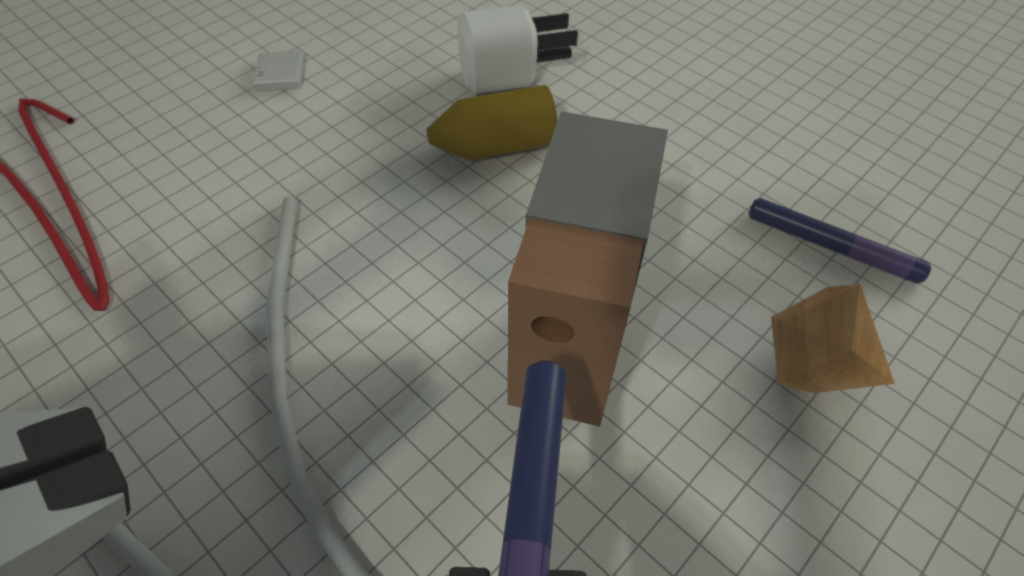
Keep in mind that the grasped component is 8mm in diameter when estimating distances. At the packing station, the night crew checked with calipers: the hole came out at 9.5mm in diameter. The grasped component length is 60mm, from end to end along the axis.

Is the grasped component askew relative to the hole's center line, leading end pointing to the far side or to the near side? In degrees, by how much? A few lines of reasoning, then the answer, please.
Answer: Leading end at [546, 367]
30 mm back along its center line: [530, 517]
If it were straight, that would be at [507, 516]
The difference has a component of 3.6 px to the near side
At about 1.9 px/mm, that's 3.6 / 1.9 = 1.9 mm
Its tail end leans asin(1.9 / 30) = 4° that way, so its leading end points to the far side
So: far side, 4 deg

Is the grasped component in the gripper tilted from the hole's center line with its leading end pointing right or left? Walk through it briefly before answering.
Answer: Leading end at [546, 367]
30 mm back along its center line: [530, 517]
If it were straight, that would be at [507, 516]
The difference has a component of 21.7 px right
At about 5.94 px/mm, that's 21.7 / 5.94 = 3.7 mm
Its tail end leans asin(3.7 / 30) = 7° that way, so its leading end points left
So: left

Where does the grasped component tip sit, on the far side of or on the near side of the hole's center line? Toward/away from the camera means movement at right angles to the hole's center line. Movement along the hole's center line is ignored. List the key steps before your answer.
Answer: Leading end at [546, 367], hole at [552, 329]
Gap along the axis ≈ 12.0 mm
Pushed straight in, it lands at [559, 318]
Its miss has a component of 12.4 px to the near side
Scale that way ≈ 2.65 px/mm
Offset = 12.4 / 2.65 = 4.7 mm
So: near side
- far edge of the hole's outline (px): [549, 341]
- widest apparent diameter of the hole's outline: 45 px
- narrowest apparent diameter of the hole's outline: 24 px
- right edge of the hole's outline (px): [574, 335]
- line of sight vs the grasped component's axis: 57 deg
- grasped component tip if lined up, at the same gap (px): [539, 377]
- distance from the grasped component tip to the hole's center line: 4.7 mm
